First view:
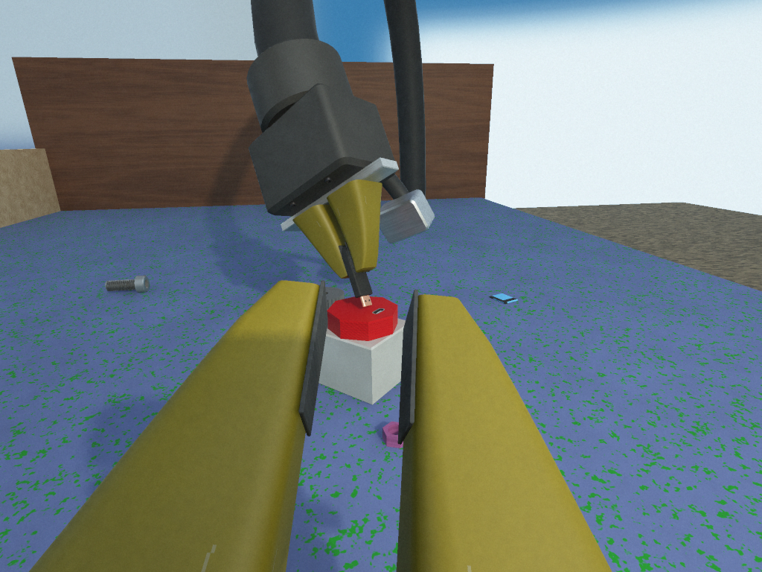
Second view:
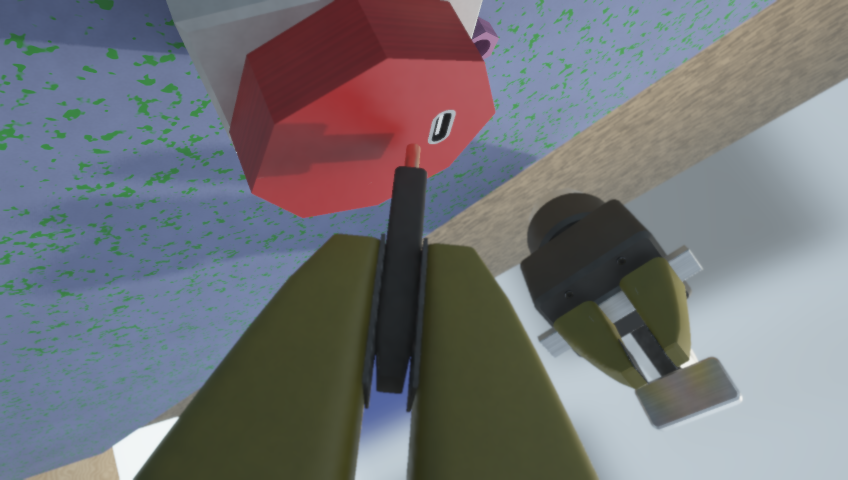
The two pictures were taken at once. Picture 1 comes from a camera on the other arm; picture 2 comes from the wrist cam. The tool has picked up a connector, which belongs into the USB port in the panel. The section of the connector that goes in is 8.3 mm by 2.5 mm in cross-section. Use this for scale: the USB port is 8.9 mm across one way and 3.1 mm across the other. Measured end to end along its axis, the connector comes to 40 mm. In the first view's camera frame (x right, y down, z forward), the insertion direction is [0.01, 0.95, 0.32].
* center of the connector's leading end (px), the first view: [367, 306]
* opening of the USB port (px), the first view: [378, 311]
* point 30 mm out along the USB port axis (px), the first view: [377, 265]
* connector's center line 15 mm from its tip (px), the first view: [360, 284]
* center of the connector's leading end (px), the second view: [412, 158]
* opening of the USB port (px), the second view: [441, 127]
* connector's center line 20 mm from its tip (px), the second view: [402, 254]
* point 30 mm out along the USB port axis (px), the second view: [518, 276]
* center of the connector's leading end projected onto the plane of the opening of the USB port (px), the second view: [406, 146]
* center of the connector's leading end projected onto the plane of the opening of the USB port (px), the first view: [367, 310]
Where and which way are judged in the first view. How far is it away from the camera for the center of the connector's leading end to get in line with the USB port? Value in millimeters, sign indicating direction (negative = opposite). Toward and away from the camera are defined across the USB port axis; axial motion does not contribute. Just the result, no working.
-2
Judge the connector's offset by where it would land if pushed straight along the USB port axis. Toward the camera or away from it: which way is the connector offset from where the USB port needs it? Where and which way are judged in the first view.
Away
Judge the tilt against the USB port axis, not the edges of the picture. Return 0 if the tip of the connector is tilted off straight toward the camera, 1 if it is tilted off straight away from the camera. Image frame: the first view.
0
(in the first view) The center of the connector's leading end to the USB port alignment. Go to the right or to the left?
right
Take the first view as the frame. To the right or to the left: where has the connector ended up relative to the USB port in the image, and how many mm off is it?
To the left, 7 mm
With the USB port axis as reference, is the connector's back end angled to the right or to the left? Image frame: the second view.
left
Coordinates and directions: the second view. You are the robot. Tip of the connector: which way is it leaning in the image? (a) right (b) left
a
